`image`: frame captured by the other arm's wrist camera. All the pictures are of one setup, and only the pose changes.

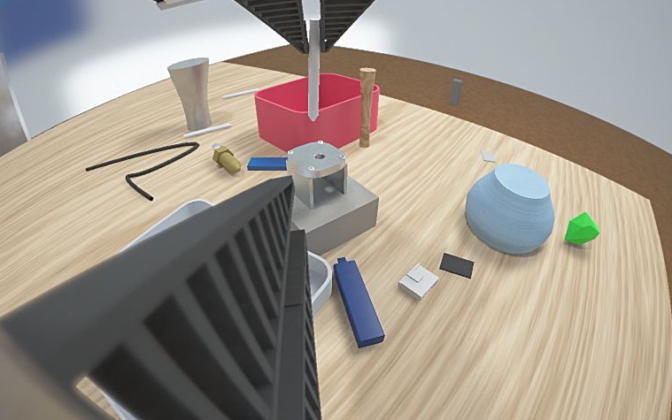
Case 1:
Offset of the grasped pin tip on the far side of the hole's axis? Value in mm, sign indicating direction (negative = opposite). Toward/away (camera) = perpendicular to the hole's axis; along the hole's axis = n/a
-0.1
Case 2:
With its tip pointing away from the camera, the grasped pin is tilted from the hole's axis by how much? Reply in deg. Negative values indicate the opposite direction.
2
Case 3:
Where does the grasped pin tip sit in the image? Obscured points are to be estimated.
[313, 120]
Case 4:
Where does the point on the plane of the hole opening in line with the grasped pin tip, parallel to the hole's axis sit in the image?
[314, 156]
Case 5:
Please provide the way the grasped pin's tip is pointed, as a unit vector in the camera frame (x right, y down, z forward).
[-0.03, 0.79, 0.62]

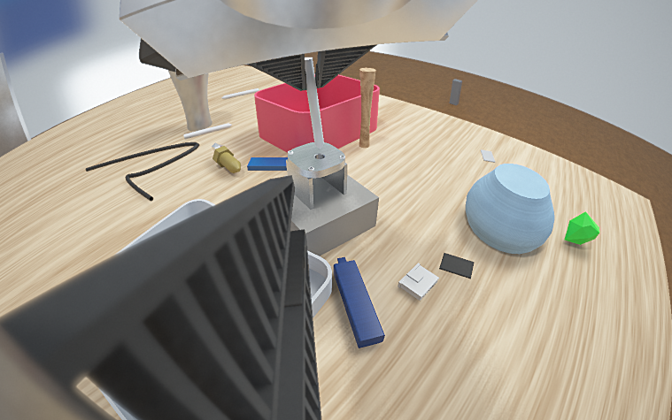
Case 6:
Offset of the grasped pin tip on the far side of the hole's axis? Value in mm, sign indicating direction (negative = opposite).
9.2
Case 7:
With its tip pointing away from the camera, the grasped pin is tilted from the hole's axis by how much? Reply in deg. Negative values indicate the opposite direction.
1
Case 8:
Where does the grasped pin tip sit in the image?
[320, 148]
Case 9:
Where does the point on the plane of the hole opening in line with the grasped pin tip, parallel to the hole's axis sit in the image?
[320, 150]
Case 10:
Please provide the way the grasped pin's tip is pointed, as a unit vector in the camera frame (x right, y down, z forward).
[0.12, 0.79, 0.61]

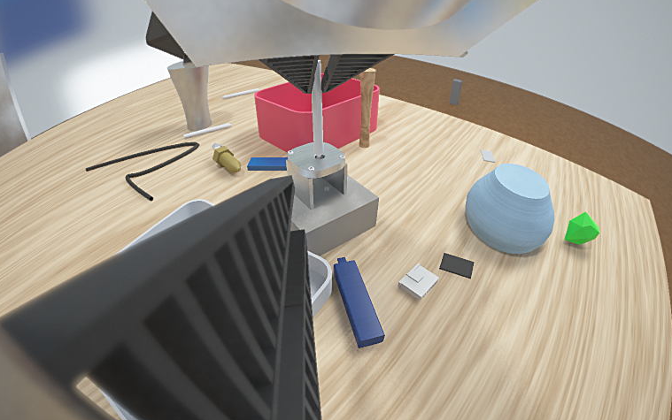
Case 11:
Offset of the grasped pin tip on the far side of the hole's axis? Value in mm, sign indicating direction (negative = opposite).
-2.1
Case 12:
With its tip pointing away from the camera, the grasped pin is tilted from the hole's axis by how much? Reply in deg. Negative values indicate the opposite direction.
-4
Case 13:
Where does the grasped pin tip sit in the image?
[319, 156]
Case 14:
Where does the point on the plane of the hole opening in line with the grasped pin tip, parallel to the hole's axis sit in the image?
[319, 157]
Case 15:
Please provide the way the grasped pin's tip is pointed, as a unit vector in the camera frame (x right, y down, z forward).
[0.03, 0.84, 0.55]

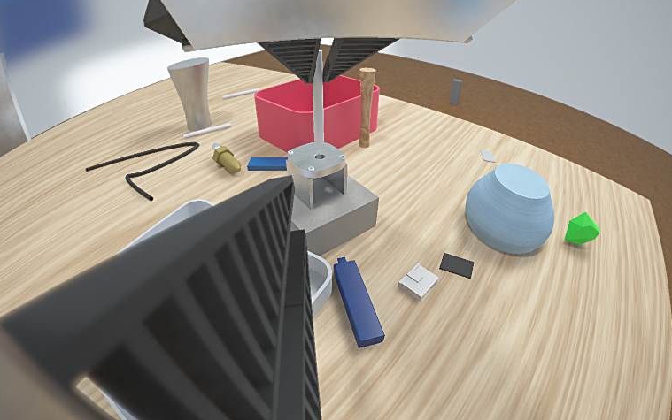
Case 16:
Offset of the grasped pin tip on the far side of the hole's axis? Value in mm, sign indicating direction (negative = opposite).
0.0
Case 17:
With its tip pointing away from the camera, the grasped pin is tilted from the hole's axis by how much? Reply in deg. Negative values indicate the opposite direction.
0
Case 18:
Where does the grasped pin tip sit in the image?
[319, 146]
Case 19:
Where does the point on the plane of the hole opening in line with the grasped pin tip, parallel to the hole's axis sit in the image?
[319, 156]
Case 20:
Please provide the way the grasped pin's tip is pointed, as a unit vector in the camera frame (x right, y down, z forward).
[0.02, 0.80, 0.60]

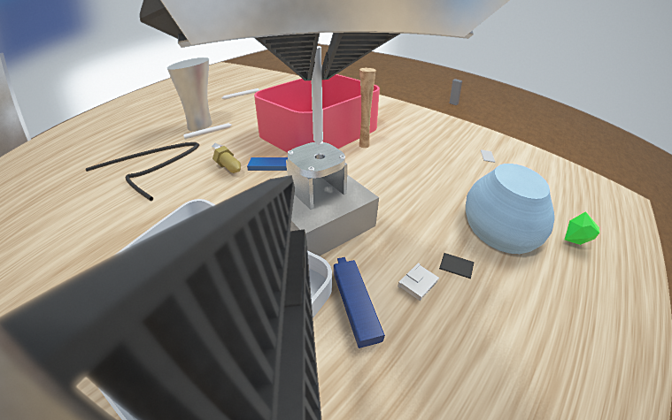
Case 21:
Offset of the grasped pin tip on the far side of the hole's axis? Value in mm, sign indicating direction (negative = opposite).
-1.5
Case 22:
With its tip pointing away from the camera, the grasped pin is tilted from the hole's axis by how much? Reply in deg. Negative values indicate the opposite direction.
0
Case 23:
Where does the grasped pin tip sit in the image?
[318, 144]
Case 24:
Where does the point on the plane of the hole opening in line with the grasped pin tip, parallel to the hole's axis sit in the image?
[318, 157]
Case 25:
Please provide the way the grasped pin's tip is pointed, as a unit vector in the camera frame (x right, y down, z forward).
[0.02, 0.80, 0.60]

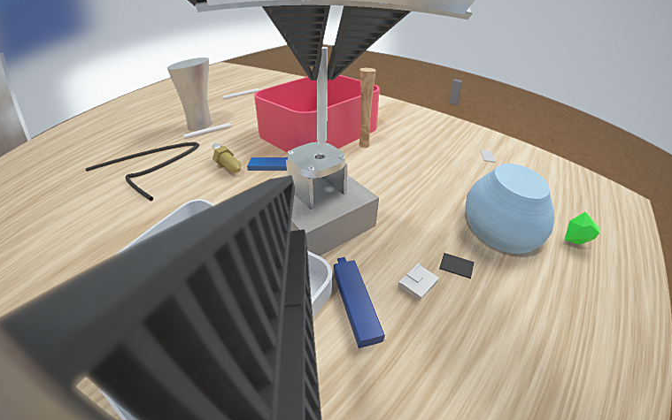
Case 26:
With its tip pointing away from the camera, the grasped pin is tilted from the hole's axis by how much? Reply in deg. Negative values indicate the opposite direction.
-3
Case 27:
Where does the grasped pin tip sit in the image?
[321, 144]
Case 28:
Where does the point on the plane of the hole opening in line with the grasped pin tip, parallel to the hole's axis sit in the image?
[322, 156]
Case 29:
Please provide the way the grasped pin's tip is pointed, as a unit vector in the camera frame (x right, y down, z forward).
[-0.01, 0.83, 0.55]

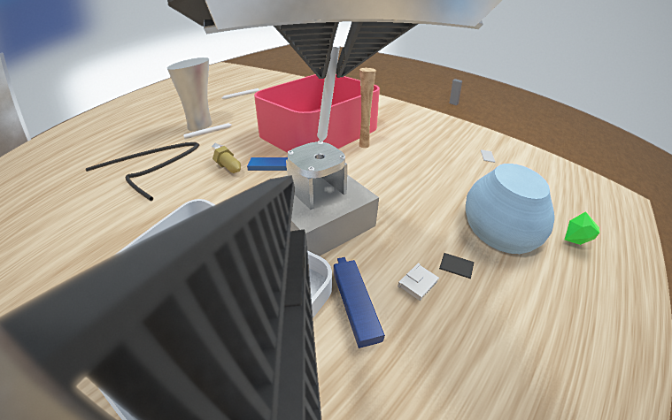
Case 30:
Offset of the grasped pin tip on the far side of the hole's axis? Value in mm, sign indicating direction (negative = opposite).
3.3
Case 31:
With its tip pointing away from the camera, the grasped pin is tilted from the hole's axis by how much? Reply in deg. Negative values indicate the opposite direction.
-1
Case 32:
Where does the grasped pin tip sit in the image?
[321, 141]
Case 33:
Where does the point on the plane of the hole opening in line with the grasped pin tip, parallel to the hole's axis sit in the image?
[321, 154]
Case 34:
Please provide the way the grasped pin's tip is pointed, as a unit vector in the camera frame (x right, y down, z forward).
[-0.12, 0.81, 0.58]

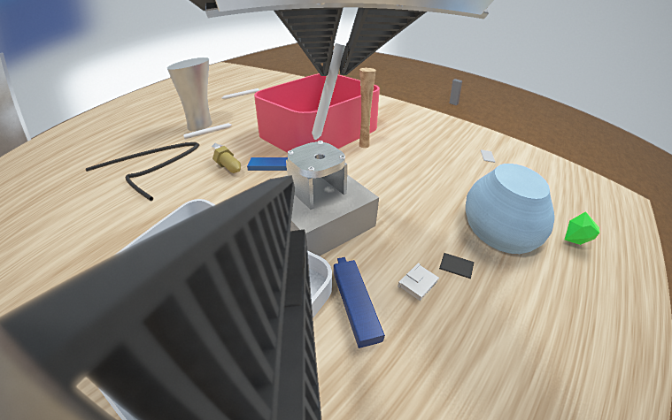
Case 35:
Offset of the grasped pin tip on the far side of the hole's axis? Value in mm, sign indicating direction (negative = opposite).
-0.5
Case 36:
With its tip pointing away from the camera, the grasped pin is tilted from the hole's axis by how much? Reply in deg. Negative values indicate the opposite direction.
-1
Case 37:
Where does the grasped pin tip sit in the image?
[315, 139]
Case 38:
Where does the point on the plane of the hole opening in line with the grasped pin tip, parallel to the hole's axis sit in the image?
[315, 156]
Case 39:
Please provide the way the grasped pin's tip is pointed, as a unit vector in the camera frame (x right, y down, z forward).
[-0.24, 0.79, 0.56]
